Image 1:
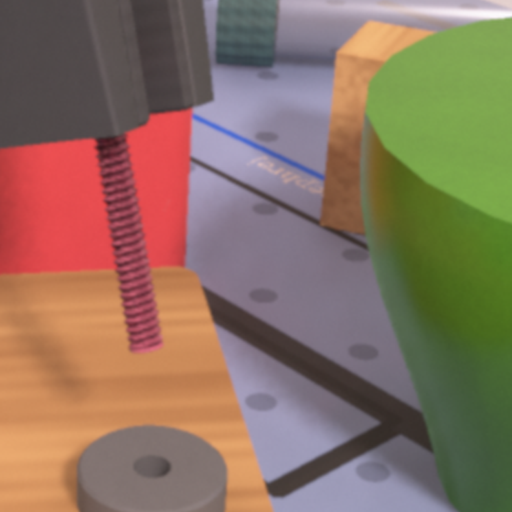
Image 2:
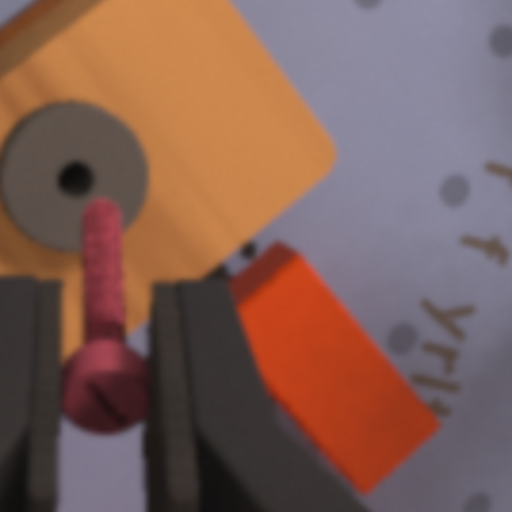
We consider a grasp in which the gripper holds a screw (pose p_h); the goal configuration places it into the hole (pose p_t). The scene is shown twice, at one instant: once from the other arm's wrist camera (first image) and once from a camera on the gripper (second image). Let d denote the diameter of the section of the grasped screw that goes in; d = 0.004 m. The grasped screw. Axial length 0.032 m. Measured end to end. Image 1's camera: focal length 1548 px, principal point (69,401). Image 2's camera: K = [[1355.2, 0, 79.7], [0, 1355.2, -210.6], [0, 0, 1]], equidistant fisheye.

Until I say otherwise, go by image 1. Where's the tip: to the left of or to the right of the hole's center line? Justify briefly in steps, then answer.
Tip at (146,348), hole at (152,466)
Gap along the axis ≈ 15.4 mm
Pushed straight in, it lands at (143,463)
Its miss has a component of 9.0 px to the left
Scale that way ≈ 8.78 px/mm
Offset = 9.0 / 8.78 = 1.0 mm
Answer: Left

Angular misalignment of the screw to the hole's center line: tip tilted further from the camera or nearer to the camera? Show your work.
If it were straight, the screw would be seen about 58° from end-on
It's seen about 76° from end-on
Its back end leans 76 - 58 = 18° further from the camera, so its tip points nearer to the camera
Answer: Nearer

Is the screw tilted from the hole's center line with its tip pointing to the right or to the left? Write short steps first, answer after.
Tip at (146,348)
20 mm back along its center line: (115,166)
If it were straight, that would be at (152,180)
The difference has a component of 38.1 px to the left
At about 9.69 px/mm, that's 38.1 / 9.69 = 3.9 mm
Its back end leans asin(3.9 / 20) = 11° that way, so its tip points to the right
Answer: Right

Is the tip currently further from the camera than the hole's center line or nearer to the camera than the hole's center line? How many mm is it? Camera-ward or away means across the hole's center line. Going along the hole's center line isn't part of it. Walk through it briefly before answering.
Image 1: tip at (146,348), hole at (152,466)
Image 2: tip at (101,214), hole at (75,179)
Let g be the gap along the axis, d the offset away from image 1's camera, and s the offset to the right in image 1
s ≈ -1.0 mm
In image 1 it looks 12.7 mm out along the axis: 0.8 g + 0.59 d = 12.7
In image 2 it looks 0.9 mm across the axis (down is positive): 0.95 d - 0.31 s = 0.9
Solving: g = 15.4 mm, d = 0.6 mm
Answer: 0.6 mm further

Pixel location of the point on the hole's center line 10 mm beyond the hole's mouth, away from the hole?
(154,393)

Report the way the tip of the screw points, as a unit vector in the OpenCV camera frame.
[0.18, 0.95, 0.27]

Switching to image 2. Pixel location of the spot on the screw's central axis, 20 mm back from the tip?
(103,322)

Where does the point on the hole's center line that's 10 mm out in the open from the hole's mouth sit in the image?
(92,194)

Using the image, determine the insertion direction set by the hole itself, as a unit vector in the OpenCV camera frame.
[-0.18, 0.12, 0.98]

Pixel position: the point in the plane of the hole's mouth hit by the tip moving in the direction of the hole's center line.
(75,190)

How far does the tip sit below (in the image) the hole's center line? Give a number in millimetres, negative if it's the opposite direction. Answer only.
+1.2

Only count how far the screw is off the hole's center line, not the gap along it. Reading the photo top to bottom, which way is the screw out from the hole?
Toward the bottom
